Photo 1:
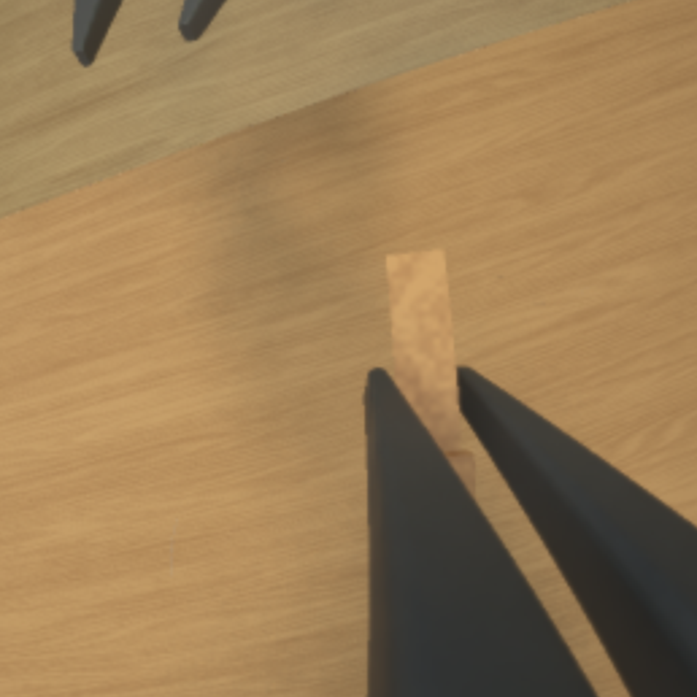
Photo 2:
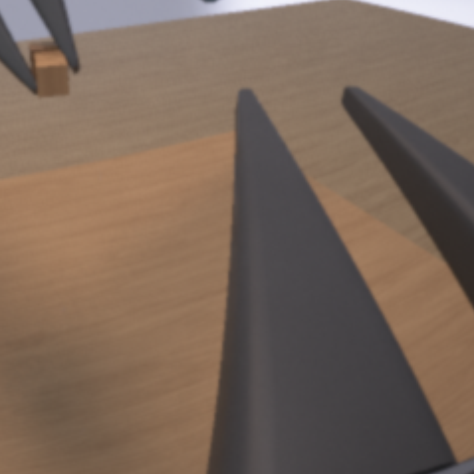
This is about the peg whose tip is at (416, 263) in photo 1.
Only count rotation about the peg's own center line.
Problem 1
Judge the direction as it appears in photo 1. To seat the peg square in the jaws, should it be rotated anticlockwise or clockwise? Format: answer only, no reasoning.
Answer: clockwise
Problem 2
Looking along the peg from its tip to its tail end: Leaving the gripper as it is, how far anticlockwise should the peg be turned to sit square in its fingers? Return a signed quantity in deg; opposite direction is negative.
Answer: 25
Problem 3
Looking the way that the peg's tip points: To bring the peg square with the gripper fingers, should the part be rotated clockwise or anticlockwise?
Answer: clockwise
